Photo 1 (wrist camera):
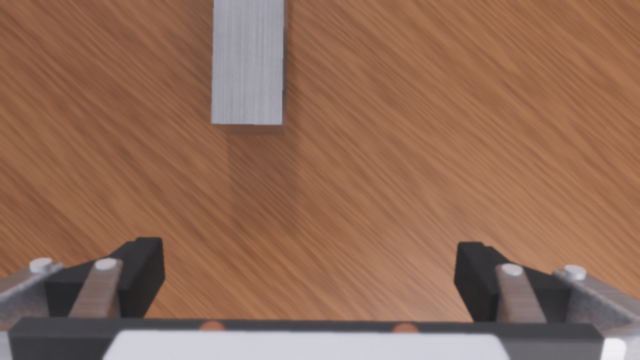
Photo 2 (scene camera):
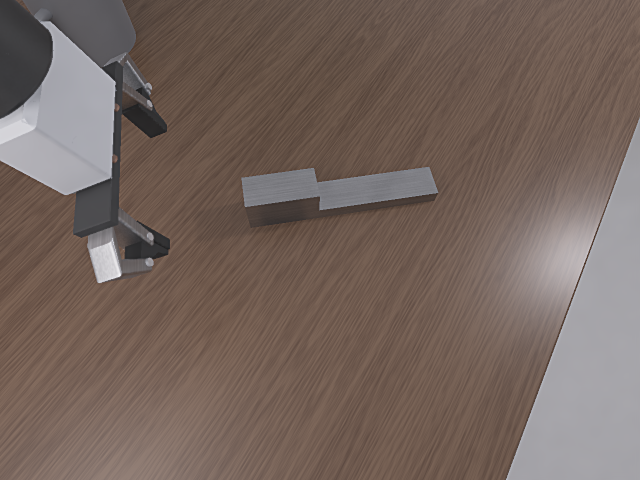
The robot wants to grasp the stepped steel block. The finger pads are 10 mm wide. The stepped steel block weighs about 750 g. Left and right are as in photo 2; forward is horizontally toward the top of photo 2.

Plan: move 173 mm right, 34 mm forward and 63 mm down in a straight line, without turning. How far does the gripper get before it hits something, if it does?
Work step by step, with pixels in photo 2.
Path of the gripper's tip: (159, 185) to (407, 195)
Height above the table: 96 mm to 33 mm
Nothing is in the way.
Answer: All the way
